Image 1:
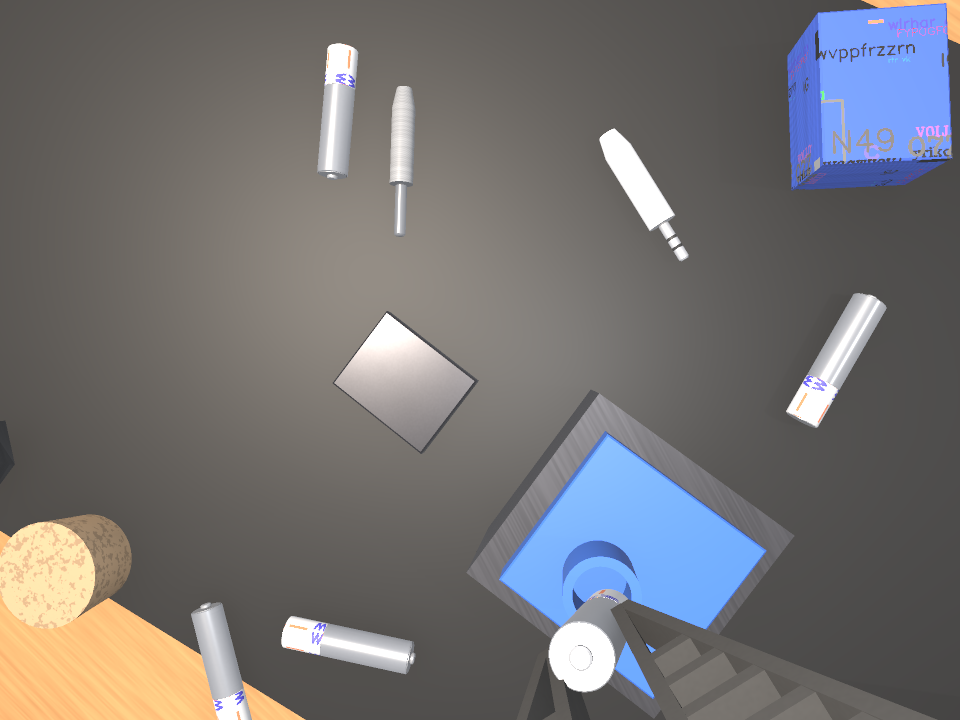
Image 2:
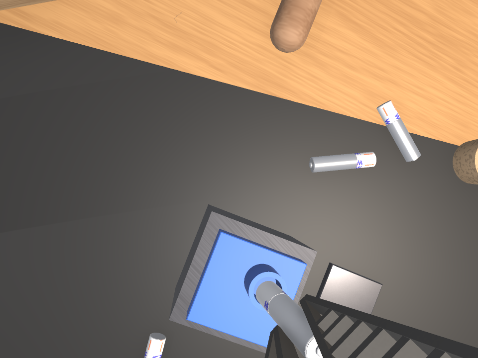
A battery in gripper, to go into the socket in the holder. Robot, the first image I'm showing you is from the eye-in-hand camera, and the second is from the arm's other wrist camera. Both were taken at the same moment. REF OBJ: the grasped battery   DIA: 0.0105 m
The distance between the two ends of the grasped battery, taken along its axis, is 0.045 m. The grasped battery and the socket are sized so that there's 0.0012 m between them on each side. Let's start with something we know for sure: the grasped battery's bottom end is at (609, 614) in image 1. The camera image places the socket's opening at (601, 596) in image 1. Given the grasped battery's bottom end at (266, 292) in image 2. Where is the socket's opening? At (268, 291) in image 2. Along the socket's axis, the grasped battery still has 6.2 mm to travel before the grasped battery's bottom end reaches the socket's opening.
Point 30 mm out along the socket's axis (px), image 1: (610, 646)
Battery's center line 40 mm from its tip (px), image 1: (584, 651)
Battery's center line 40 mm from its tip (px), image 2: (313, 342)
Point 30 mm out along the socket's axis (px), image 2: (284, 316)
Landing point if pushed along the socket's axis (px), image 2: (264, 288)
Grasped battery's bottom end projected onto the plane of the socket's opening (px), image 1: (607, 605)
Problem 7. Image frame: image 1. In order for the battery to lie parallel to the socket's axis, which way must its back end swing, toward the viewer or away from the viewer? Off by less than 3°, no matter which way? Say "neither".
Away
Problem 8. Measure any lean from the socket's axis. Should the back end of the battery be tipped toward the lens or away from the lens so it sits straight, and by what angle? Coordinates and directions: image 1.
Away from the lens, 11°
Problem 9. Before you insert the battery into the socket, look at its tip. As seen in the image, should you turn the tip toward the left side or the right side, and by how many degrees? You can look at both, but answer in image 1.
The left side, 7 degrees
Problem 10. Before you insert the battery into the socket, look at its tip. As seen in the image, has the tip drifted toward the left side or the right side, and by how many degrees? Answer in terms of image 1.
The right side, 7 degrees
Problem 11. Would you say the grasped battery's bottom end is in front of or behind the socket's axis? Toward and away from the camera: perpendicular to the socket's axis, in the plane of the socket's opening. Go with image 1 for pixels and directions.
Behind
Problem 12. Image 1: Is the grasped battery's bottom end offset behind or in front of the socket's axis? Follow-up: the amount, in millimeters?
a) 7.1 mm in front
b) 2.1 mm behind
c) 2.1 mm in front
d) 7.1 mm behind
b
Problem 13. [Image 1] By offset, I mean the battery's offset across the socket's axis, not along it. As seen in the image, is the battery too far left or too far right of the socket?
Too far right
